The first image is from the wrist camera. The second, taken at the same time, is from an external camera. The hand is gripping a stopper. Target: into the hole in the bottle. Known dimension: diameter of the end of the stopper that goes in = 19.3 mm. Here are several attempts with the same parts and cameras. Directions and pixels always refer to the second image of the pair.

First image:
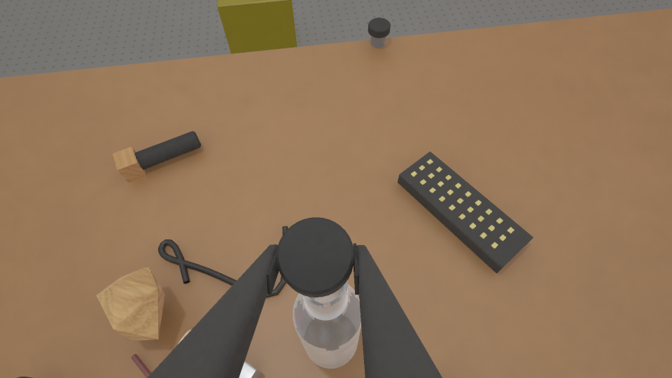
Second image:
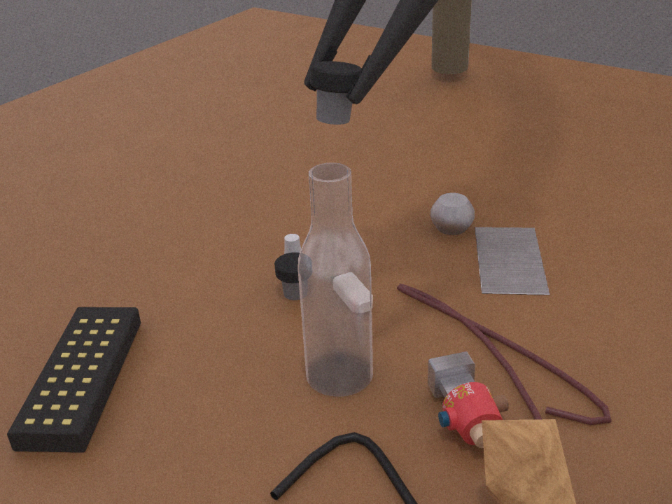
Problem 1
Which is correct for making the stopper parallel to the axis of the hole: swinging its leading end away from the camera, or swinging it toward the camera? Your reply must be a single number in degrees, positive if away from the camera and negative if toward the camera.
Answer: 7
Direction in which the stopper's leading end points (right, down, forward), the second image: [-0.08, 0.90, 0.43]

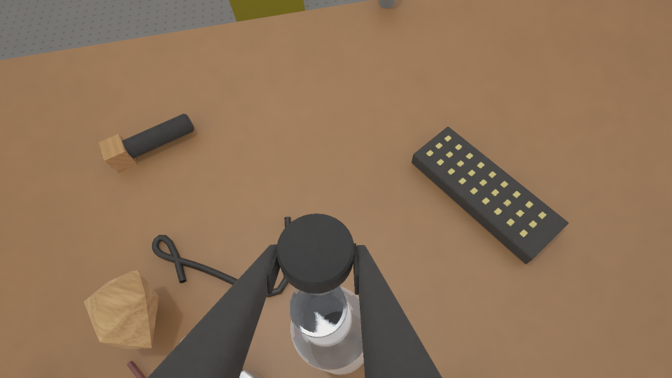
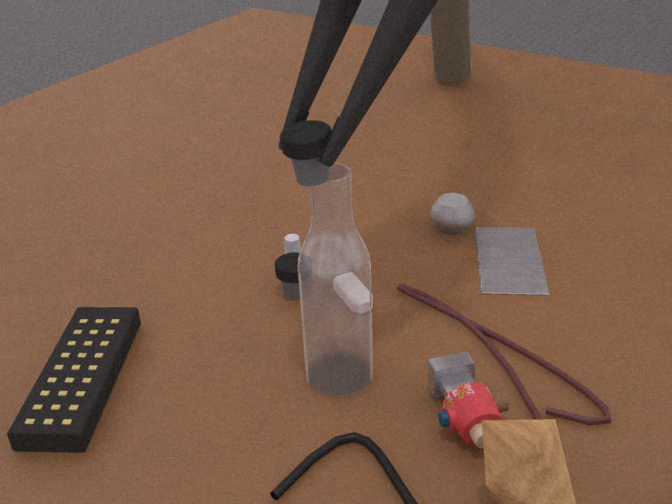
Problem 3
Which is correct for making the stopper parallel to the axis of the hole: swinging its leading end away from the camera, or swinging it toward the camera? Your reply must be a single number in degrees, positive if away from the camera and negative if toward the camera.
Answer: -1
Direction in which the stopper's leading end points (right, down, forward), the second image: [0.13, 0.83, 0.55]

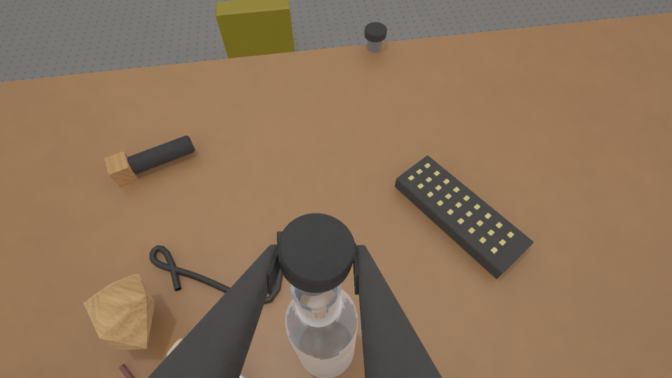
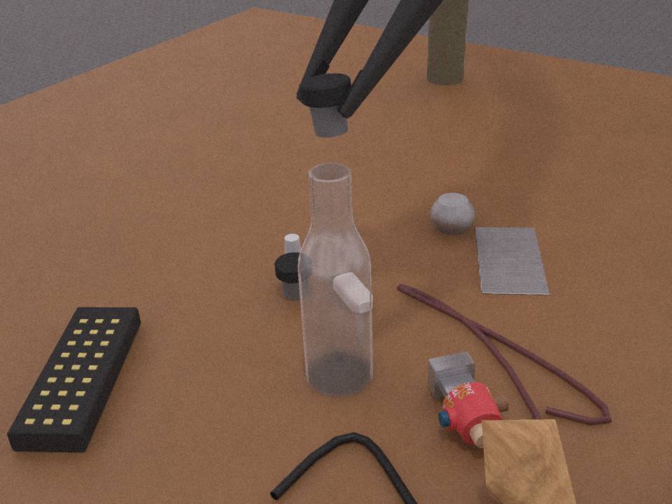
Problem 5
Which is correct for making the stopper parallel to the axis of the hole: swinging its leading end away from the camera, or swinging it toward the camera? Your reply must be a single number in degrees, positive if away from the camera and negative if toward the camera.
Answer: 5
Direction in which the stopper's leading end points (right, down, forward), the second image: [0.13, 0.88, 0.46]
